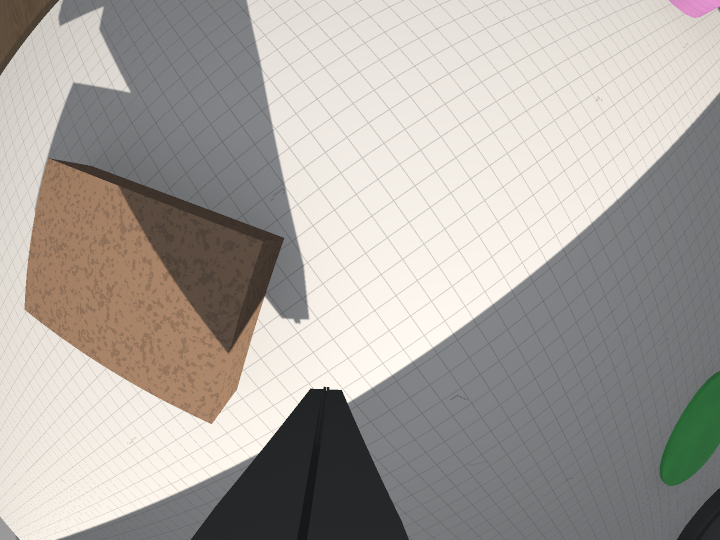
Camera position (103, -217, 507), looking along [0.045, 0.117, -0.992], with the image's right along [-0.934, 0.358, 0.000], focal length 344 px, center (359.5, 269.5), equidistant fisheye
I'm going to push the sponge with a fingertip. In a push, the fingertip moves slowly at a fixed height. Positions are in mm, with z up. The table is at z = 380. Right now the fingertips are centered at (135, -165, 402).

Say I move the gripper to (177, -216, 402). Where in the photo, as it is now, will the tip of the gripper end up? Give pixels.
(164, 310)

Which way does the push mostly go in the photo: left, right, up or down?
left

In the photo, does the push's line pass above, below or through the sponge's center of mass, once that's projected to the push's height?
Through it

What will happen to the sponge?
It slides along with almost no turn.

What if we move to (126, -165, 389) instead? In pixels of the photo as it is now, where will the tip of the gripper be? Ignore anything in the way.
(351, 381)

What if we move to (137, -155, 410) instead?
(330, 443)

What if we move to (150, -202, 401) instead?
(242, 320)
